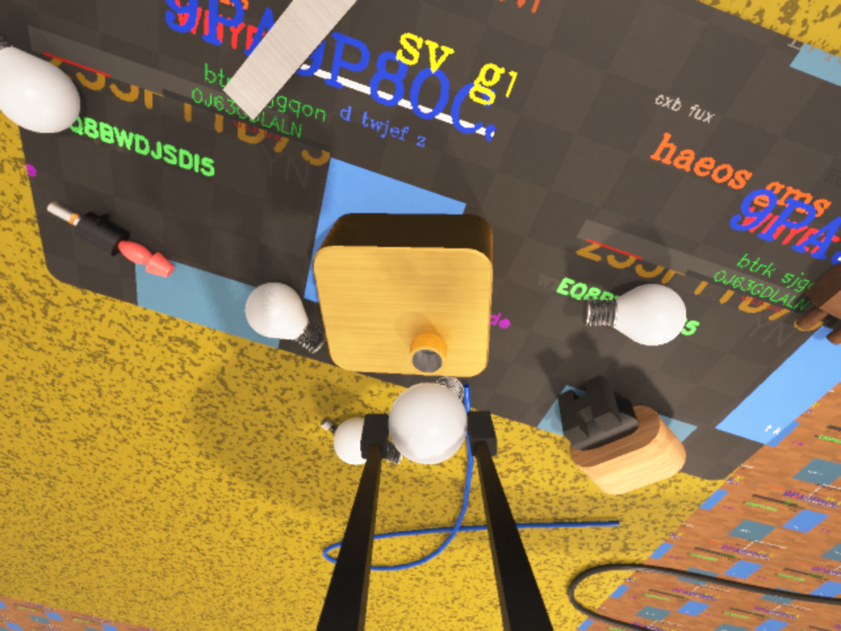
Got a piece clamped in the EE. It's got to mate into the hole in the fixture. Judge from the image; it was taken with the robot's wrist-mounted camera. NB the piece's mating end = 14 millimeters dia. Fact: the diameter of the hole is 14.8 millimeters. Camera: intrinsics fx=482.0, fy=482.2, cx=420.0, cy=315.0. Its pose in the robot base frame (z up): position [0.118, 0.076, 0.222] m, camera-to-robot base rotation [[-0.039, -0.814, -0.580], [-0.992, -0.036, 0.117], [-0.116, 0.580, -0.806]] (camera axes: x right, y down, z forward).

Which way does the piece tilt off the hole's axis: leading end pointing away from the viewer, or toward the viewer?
away
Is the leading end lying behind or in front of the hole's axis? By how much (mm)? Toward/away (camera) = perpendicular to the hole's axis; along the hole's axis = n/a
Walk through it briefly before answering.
Leading end at (449, 390), hole at (426, 361)
Gap along the axis ≈ 19.7 mm
Pushed straight in, it lands at (452, 361)
Its miss has a component of 3.7 px toward the viewer
Scale that way ≈ 1.57 px/mm
Offset = 3.7 / 1.57 = 2.4 mm
Answer: 2.4 mm in front
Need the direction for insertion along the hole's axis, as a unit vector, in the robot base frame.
[0.00, 0.00, -1.00]
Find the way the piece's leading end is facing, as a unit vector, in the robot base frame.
[-0.34, -0.20, -0.92]
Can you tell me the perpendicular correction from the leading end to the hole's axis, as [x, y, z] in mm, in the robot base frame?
[-1.0, 12.2, 0.0]
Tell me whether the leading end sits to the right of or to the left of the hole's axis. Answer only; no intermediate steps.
right
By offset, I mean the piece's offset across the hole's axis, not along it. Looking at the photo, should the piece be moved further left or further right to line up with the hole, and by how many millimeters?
Further left, 12.0 mm
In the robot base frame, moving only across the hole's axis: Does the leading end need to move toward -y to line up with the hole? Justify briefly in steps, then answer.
Move to the right ≈ -12.0 mm, along [-0.11, -0.99, 0.00]
Move away from the viewer ≈ 2.3 mm, along [-0.99, 0.11, 0.00]
y: -12.0 × -0.99 + 2.3 × 0.11 = 12.1 mm
Answer: no
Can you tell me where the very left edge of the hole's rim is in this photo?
(411, 359)
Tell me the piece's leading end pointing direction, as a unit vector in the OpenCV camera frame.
[0.32, -0.25, 0.91]
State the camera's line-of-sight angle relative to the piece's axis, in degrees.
28
